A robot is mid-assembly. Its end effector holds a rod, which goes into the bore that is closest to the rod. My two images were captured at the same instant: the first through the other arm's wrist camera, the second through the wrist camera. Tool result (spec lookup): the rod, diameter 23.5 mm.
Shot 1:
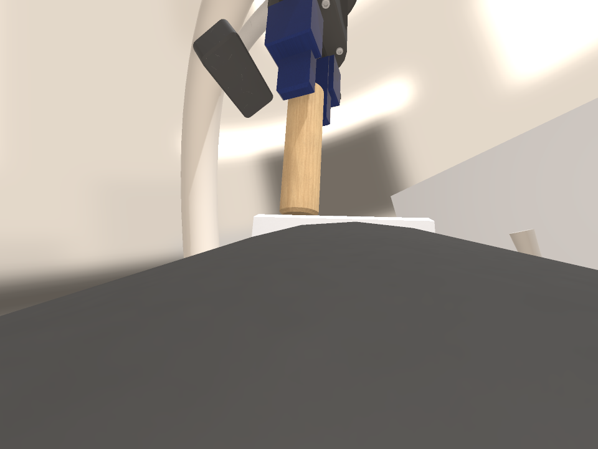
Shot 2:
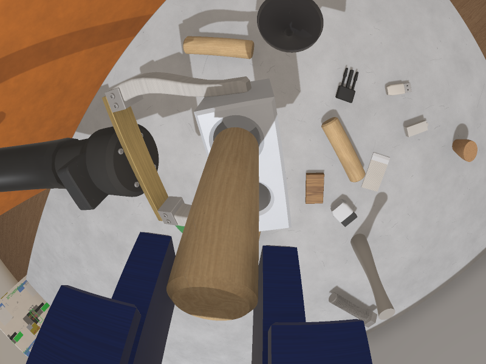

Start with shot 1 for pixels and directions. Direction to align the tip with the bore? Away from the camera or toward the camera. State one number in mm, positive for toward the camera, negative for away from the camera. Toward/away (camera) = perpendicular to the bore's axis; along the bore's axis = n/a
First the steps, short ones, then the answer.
Shot 1: tip at [298, 215], bore at [296, 222]
Shot 2: tip at [235, 146], bore at [236, 141]
Let g be the gap along the axis, d the offset away from shot 1's camera, and s the offset to the right in shot 1
s ≈ 1.3 mm
In shot 1 it looks 3.7 mm out along the axis: 0.98 g - 0.22 d = 3.7
In shot 2 it looks 0.2 mm across the axis (right is positive): 0.87 d + 0.5 s = 0.2
Solving: g = 3.7 mm, d = -0.5 mm
Final answer: -0.5
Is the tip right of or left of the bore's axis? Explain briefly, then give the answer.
Tip at [298, 215], bore at [296, 222]
Gap along the axis ≈ 3.7 mm
Pushed straight in, it lands at [298, 221]
Its miss has a component of 2.1 px right
Scale that way ≈ 1.68 px/mm
Offset = 2.1 / 1.68 = 1.2 mm
Final answer: right
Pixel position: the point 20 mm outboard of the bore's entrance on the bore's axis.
[298, 190]
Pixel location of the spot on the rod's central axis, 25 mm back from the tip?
[301, 176]
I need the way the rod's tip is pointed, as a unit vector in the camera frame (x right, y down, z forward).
[-0.05, 0.98, -0.20]
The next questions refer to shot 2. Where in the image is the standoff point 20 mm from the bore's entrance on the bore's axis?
[233, 160]
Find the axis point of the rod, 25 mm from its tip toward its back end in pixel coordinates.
[231, 173]
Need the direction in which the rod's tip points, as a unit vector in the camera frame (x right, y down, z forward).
[0.05, -0.57, 0.82]
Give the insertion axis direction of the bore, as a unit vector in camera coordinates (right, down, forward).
[0.05, -0.57, 0.82]
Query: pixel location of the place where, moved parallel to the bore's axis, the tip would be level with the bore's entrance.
[236, 143]
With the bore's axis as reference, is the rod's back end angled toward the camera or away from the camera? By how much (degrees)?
0°
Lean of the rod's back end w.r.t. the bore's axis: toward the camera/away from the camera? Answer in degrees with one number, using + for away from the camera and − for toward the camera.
0
